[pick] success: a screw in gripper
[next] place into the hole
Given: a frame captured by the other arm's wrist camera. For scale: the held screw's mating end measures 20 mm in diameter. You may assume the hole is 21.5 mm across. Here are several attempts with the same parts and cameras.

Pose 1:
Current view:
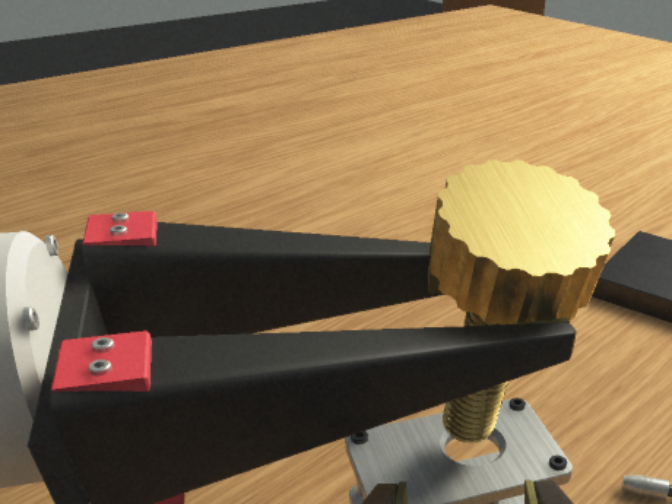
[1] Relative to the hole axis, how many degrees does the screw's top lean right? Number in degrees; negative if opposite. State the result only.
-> 7

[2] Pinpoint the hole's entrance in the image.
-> (473, 442)

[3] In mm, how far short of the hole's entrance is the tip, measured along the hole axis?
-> 10.8 mm

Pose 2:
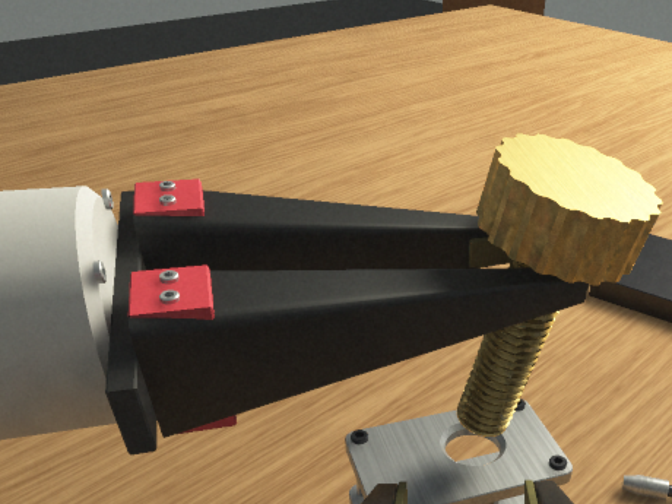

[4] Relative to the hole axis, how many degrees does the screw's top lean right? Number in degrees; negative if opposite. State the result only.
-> 13

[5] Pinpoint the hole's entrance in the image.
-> (473, 442)

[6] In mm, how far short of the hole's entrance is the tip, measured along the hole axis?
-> 16.6 mm

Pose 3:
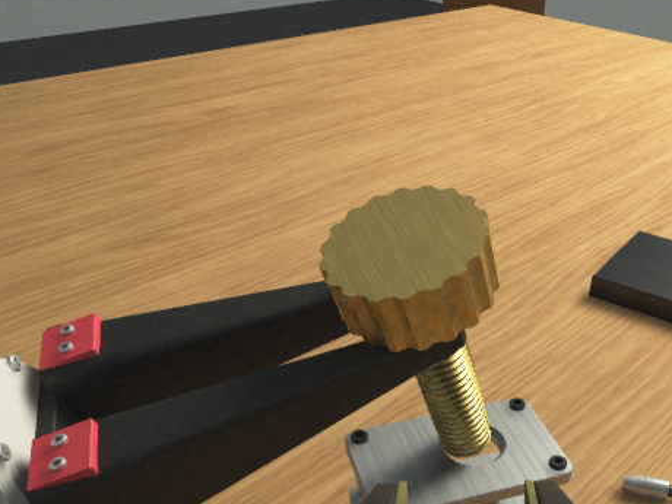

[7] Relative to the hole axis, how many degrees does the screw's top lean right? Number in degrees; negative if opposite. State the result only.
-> -13

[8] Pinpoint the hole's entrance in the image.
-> (473, 442)

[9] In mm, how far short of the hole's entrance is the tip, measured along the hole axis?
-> 3.1 mm

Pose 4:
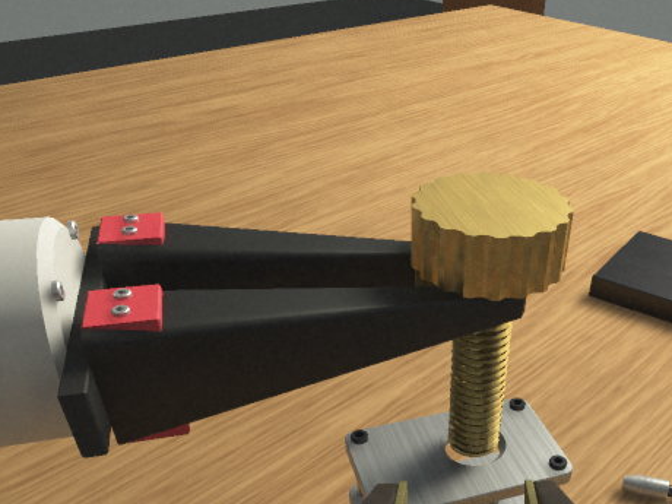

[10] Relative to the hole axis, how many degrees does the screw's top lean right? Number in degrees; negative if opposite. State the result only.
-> 0

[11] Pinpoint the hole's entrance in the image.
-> (473, 442)

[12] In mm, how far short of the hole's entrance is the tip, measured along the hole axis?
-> 0.9 mm
